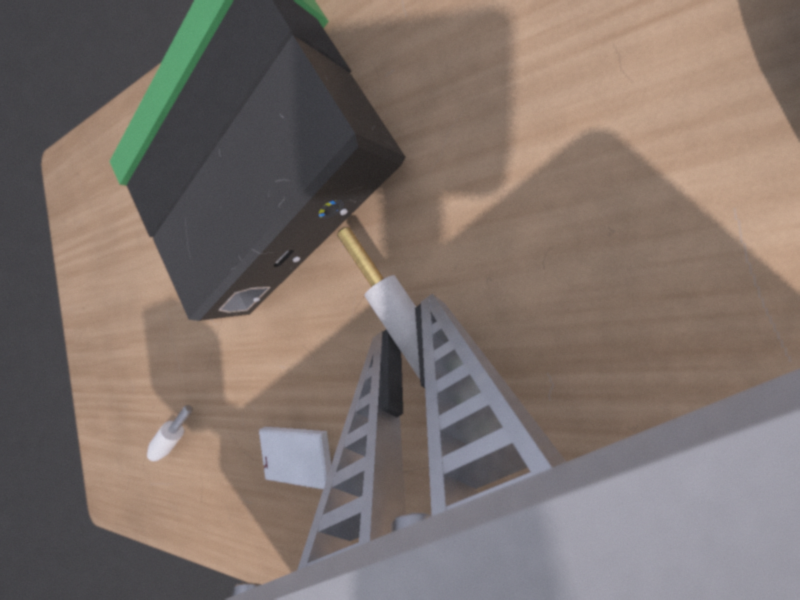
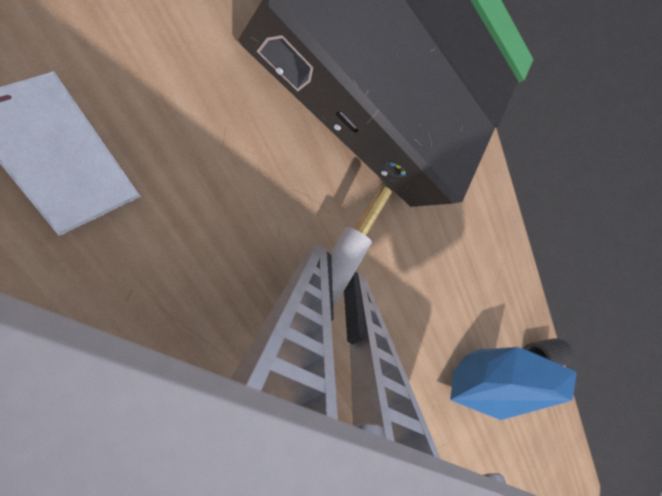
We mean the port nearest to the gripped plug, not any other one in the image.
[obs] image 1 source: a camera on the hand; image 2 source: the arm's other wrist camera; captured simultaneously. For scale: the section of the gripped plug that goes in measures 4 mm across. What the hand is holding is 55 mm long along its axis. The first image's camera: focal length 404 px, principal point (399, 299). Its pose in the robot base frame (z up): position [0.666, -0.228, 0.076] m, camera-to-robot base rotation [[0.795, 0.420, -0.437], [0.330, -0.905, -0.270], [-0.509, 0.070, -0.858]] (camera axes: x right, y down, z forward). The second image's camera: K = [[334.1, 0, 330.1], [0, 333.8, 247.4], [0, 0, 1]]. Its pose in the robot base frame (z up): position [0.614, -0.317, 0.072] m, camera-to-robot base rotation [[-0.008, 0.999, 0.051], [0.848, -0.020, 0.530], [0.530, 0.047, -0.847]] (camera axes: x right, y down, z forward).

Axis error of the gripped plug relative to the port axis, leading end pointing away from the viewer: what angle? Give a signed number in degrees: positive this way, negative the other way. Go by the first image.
-6

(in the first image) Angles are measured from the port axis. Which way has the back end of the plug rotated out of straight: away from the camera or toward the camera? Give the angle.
Away from the camera, 6°

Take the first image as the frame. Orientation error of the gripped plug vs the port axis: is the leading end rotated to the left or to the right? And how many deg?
Left, 4°

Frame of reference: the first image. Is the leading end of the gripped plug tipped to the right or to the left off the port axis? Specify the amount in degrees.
Left, 4°
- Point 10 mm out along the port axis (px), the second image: (382, 195)
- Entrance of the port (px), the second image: (394, 170)
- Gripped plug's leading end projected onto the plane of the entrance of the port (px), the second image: (396, 170)
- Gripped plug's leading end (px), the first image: (342, 230)
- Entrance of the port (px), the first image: (331, 209)
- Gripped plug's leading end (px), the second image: (387, 188)
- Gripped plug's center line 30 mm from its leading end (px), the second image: (339, 267)
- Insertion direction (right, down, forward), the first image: [-0.50, -0.84, 0.23]
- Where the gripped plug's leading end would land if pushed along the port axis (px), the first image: (329, 208)
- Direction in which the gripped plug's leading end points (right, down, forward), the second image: [0.51, -0.85, 0.14]
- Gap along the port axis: 7.2 mm

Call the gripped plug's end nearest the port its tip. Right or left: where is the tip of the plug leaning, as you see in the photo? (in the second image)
right

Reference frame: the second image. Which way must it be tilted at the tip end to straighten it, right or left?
left
